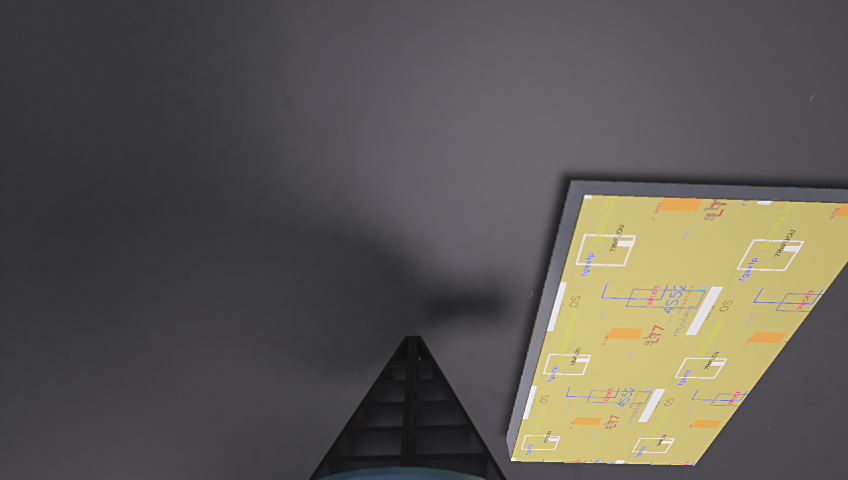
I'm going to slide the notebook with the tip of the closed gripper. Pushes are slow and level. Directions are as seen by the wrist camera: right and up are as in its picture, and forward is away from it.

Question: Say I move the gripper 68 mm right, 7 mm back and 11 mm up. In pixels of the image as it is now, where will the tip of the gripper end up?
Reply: (602, 321)

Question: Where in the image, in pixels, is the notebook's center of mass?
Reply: (645, 352)

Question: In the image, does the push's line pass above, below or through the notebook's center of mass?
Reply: Above it

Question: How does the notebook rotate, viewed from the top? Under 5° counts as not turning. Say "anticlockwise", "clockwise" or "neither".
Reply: clockwise
